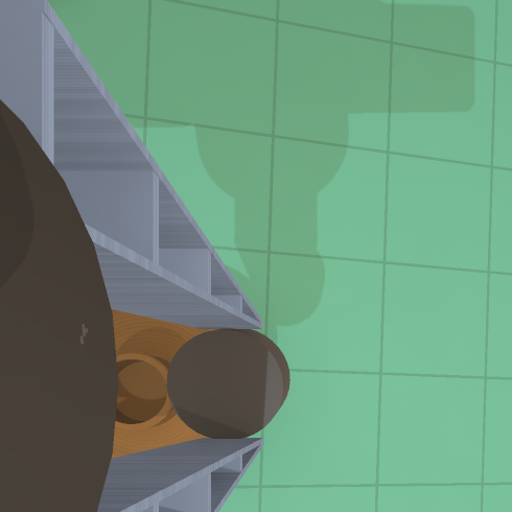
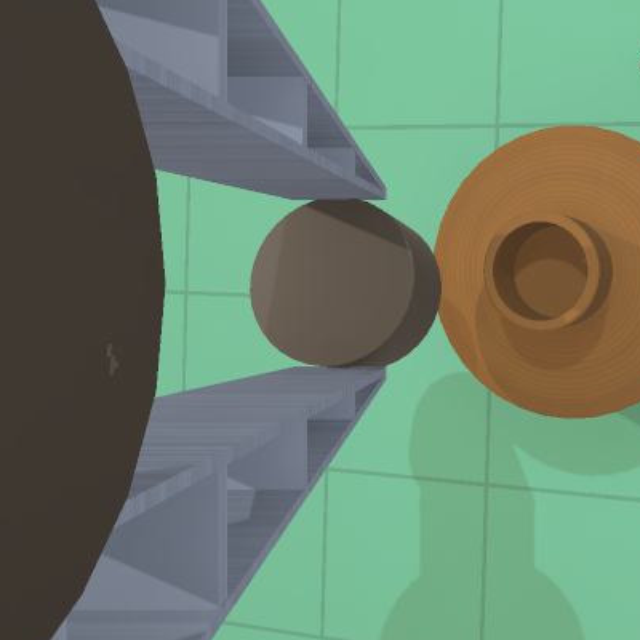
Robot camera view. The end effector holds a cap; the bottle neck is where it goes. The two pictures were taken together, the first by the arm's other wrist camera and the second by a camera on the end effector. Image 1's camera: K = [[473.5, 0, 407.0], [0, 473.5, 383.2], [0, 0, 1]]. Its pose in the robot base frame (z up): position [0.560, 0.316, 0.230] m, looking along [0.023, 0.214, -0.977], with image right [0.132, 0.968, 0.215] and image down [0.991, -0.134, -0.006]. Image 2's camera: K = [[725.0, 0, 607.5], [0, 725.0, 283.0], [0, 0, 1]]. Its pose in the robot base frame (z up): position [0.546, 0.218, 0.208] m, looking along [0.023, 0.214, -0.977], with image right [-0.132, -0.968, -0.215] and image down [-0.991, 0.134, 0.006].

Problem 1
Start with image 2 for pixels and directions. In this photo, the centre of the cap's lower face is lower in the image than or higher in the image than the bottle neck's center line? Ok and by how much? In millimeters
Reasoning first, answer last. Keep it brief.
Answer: Leading end at [366, 292], bottle neck at [539, 271]
Gap along the axis ≈ 10.3 mm
Pushed straight on, it lands at [392, 291]
Its miss has a component of 19.3 px toward the bottom of the picture
Scale that way ≈ 4.7 px/mm
Offset = 19.3 / 4.7 = 4.1 mm
So: Lower, 4.1 mm
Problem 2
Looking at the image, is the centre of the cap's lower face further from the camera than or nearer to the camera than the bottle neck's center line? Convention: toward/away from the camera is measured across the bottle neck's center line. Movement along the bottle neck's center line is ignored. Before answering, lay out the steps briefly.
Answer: Image 2: leading end at [366, 292], bottle neck at [539, 271]
Image 1: leading end at [238, 377], bottle neck at [131, 391]
Let g be the gap along the axis, d the offset away from image 2's camera, and s the offset downward in image 2
s ≈ 4.1 mm
In image 2 it looks 34.9 mm out along the axis: 0.31 g + 0.95 d - 0.04 s = 34.9
In image 1 it looks -28.8 mm out along the axis: 0.31 g - 0.95 d - 0.02 s = -28.8
Solving: g = 10.2 mm, d = 33.6 mm
So: Further
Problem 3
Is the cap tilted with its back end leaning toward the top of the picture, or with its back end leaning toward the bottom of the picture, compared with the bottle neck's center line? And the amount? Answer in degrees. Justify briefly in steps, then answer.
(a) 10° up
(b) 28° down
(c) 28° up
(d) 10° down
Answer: Leading end at [366, 292]
10 mm back along its center line: [343, 284]
If it were straight, that would be at [338, 293]
The difference has a component of 9.1 px toward the top of the picture
At about 5.26 px/mm, that's 9.1 / 5.26 = 1.7 mm
Its back end leans asin(1.7 / 10) = 10° that way, so its leading end points toward the bottom of the picture
So: a
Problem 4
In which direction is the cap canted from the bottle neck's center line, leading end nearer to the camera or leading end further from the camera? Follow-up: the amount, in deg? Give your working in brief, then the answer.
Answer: If it were straight, the cap would be seen about 31° from end-on
It's seen about 26° from end-on
Its back end leans 31 - 26 = 5° nearer to the camera, so its leading end points further from the camera
So: Further, 5°
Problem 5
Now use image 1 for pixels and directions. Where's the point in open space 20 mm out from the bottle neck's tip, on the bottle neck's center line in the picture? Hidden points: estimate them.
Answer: [106, 392]
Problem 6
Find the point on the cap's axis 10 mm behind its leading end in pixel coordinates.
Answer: [230, 383]
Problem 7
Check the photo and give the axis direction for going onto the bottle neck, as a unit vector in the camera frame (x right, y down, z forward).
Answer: [-0.21, 0.01, 0.98]
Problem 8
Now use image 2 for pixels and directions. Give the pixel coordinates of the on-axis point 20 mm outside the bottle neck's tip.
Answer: [505, 269]
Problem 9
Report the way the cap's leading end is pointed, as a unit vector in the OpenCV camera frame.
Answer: [0.11, 0.17, 0.98]
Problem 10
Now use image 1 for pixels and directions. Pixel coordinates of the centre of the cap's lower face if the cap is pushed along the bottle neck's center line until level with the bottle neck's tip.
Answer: [242, 378]
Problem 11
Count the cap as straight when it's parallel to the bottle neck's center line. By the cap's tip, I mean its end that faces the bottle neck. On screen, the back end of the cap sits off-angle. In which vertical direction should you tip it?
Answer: Up
